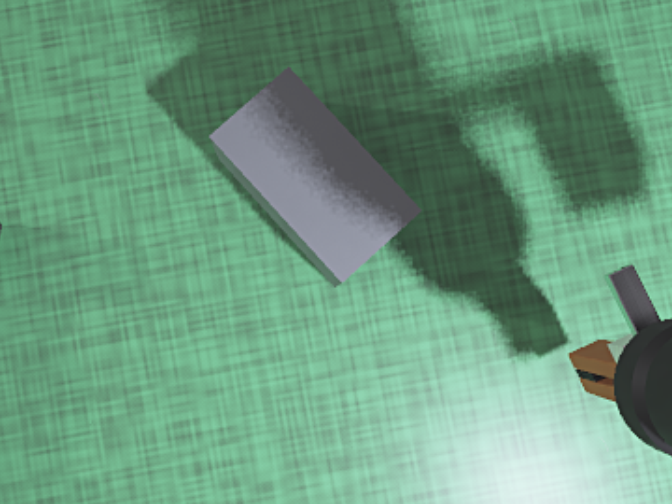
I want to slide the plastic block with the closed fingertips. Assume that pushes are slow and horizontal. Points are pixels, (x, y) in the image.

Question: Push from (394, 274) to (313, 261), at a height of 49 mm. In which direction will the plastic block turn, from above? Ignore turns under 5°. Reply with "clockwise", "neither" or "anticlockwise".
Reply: clockwise
